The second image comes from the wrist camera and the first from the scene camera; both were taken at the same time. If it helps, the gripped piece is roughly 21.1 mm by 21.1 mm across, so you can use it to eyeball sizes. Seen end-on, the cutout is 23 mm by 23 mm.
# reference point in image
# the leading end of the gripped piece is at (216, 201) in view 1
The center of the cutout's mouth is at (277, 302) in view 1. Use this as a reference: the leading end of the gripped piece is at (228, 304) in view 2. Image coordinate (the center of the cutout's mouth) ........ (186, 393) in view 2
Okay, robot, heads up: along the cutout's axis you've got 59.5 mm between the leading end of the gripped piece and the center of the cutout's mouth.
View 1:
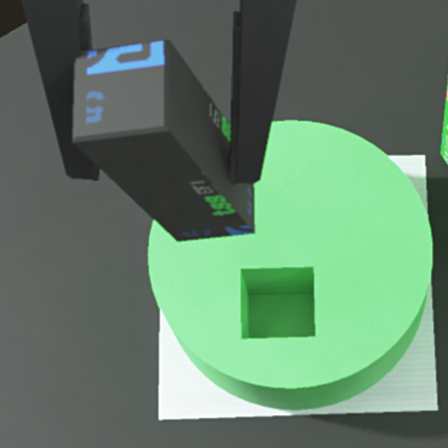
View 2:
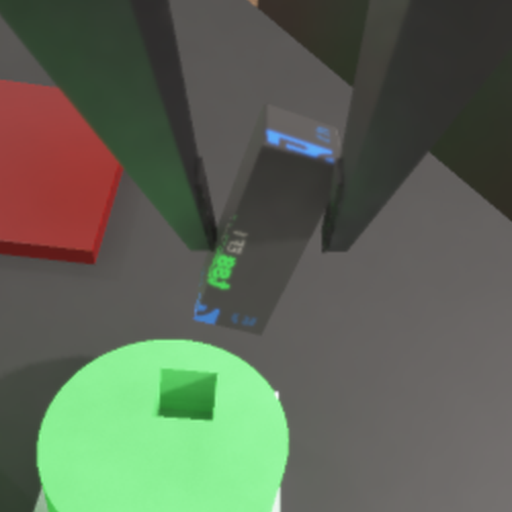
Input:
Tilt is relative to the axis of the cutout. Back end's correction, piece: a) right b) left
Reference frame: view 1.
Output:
a
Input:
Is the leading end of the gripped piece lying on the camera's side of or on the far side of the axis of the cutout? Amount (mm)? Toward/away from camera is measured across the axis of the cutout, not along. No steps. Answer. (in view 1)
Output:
far side, 11.6 mm
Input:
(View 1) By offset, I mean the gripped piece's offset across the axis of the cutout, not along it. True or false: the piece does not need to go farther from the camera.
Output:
True
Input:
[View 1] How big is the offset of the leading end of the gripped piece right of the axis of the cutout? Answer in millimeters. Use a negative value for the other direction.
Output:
-9.4
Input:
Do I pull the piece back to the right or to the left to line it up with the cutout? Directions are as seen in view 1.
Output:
right
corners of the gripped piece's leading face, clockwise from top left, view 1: (181, 171), (252, 162), (253, 232), (181, 240)
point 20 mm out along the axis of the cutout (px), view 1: (273, 281)
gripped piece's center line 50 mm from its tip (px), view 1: (143, 116)
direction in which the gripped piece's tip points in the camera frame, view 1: [0.17, 0.24, 0.96]
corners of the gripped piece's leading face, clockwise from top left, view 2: (201, 276), (258, 291), (257, 334), (195, 320)
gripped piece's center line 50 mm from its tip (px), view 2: (284, 176)
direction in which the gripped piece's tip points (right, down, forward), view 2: [-0.35, 0.72, 0.60]
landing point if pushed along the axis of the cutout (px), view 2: (214, 415)
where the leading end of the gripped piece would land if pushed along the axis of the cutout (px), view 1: (239, 275)
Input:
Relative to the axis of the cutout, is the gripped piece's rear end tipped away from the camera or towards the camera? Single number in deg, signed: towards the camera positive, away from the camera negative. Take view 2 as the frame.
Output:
0
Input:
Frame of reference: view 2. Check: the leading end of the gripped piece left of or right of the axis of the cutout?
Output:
right
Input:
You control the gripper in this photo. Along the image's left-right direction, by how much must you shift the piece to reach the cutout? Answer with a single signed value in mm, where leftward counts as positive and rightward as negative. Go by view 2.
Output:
+11.7 mm
